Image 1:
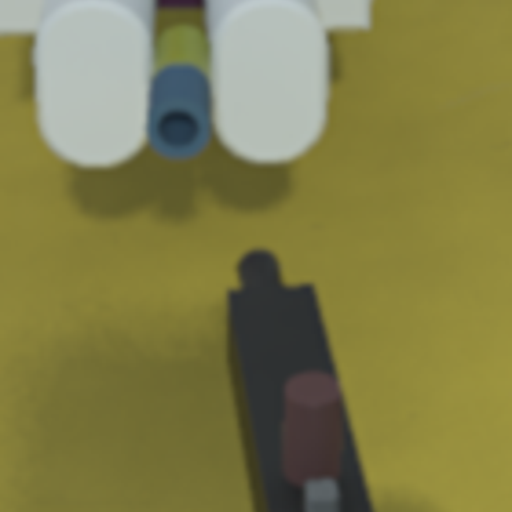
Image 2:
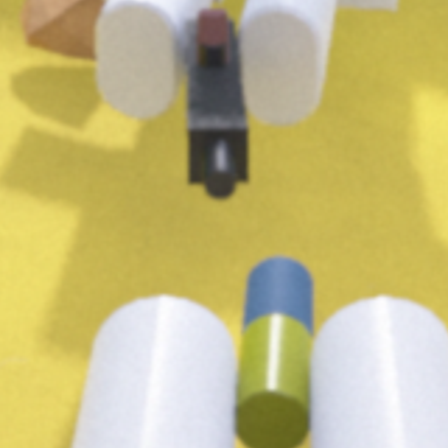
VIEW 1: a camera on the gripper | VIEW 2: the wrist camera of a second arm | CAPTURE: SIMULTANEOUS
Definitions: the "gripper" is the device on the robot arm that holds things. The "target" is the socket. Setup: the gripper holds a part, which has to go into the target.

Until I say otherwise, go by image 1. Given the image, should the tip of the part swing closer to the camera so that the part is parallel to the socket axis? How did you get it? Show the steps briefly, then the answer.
If it were straight, the part would be seen about 27° from end-on
It's seen about 32° from end-on
Its back end leans 32 - 27 = 5° farther from the camera, so its tip points closer to the camera
Answer: no
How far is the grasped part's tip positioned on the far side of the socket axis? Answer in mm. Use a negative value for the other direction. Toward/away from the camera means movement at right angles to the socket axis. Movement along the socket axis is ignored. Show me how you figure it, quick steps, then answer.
Image 1: tip at [257, 266], socket at [178, 128]
Image 2: tip at [220, 185], socket at [280, 286]
Let g be the gap along the axis, d the offset away from image 1's camera, and s the offset to the right in image 1
s ≈ 8.5 mm
In image 1 it looks 13.0 mm out along the axis: 0.39 g + 0.92 d - 0.05 s = 13.0
In image 2 it looks 11.9 mm out along the axis: 0.52 g - 0.85 d - 0.07 s = 11.9
Solving: g = 28.3 mm, d = 2.6 mm
Answer: 2.6
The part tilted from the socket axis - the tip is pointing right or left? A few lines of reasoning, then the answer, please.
Tip at [257, 266]
30 mm back along its center line: [298, 450]
If it were straight, that would be at [262, 429]
The difference has a component of 36.8 px right
At about 12.02 px/mm, that's 36.8 / 12.02 = 3.1 mm
Its back end leans asin(3.1 / 30) = 6° that way, so its tip points left
Answer: left
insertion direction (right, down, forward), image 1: [-0.07, -0.37, 0.92]
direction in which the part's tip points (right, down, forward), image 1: [-0.16, -0.44, 0.88]
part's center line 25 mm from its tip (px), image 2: [215, 117]
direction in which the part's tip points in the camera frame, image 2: [0.07, 0.26, -0.96]
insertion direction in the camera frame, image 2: [-0.03, 0.34, -0.94]
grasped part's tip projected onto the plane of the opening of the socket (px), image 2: [201, 307]
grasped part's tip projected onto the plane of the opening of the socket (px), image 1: [254, 151]
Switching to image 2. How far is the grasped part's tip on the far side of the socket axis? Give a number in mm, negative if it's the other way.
3.6
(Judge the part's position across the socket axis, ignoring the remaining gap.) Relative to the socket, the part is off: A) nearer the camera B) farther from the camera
B
